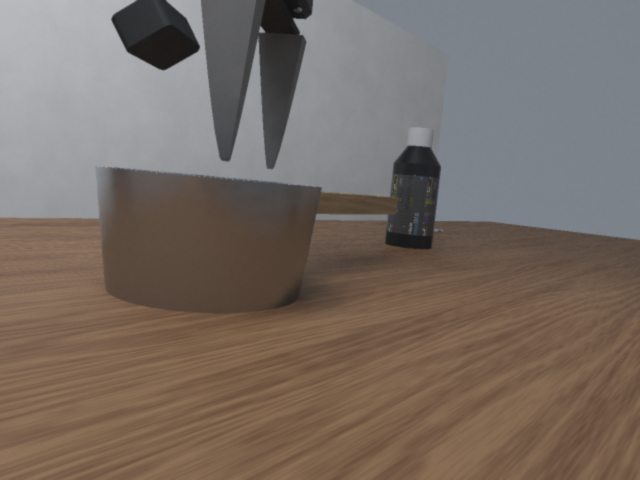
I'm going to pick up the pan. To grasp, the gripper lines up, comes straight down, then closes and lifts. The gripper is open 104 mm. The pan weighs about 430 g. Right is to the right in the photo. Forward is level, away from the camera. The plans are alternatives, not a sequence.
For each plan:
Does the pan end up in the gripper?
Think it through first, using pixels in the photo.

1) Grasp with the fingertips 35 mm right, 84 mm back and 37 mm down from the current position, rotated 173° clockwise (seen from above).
Open fingertips: (298, 234) and (288, 262)
Their height above the table: 31 mm
Way in: a finger hits the pan at (305, 186).
Answer: No

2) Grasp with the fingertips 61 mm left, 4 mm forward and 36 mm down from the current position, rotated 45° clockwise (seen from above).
Open fingertips: (63, 209) and (225, 215)
Their height above the table: 32 mm
Way in: clear.
Between the pads: nothing. They close 18 mm to the side of it.
Answer: No

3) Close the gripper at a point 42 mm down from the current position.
Open fingertips: (220, 240) and (264, 226)
Their height above the table: 26 mm
Way in: clear.
The fingers overlap it by 33 mm from their tips.
Width at the pads: 7 mm
Once gripped, the pads press on it head-on.
Weight: about 430 g
Center of mass: (225, 241), 43 mm horizontally from the middle of where it's gripped
The pads can hold that.
Answer: Yes

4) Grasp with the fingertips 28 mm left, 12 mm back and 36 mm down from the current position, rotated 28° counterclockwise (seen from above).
Open fingertips: (188, 212) and (211, 229)
Their height above the table: 32 mm
Way in: clear.
The fingers overlap it by 27 mm from their tips.
Width at the pads: 6 mm
Once gripped, the pads press on it about 5° from head-on.
Weight: about 430 g
Center of mass: (225, 241), 48 mm horizontally from the middle of where it's gripped
The pads can hold that.
Answer: Yes

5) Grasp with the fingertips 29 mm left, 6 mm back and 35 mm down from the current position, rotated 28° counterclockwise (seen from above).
Open fingertips: (189, 210) and (212, 226)
Their height above the table: 33 mm
Way in: clear.
The fingers overlap it by 26 mm from their tips.
Width at the pads: 6 mm
Once gripped, the pads press on it about 5° from head-on.
Weight: about 430 g
Center of mass: (225, 241), 48 mm horizontally from the middle of where it's gripped
The pads can hold that.
Answer: Yes
